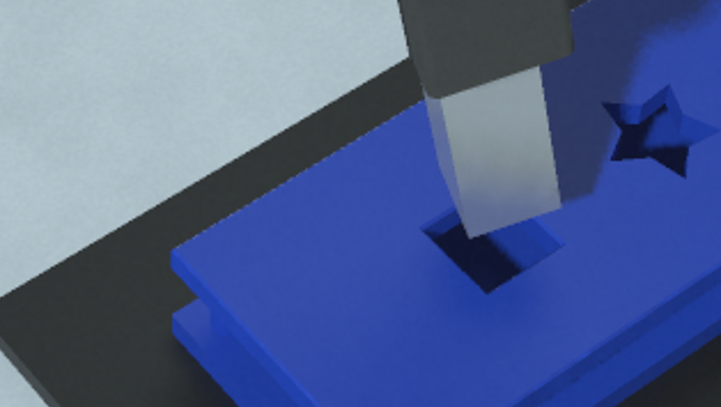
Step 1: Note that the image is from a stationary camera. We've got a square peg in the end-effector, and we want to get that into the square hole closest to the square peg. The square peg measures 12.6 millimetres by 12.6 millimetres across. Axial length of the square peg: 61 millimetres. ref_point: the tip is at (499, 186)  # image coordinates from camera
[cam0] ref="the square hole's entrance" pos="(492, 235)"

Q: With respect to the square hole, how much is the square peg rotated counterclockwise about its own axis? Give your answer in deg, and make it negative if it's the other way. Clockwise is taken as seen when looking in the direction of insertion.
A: -23
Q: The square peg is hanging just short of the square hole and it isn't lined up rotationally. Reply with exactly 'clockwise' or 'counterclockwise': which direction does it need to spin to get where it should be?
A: counterclockwise
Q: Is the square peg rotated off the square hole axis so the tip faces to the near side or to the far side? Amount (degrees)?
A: far side, 3 degrees
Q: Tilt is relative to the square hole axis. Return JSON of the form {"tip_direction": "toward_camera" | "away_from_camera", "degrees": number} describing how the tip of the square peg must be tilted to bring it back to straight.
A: {"tip_direction": "toward_camera", "degrees": 3}
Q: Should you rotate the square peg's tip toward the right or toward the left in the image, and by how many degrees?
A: Toward the left, 11°
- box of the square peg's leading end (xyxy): [439, 136, 561, 238]
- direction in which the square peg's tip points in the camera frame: [0.18, 0.62, 0.76]
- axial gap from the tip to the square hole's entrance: 10.5 mm
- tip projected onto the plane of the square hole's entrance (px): (492, 235)
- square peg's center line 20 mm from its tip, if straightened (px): (513, 86)
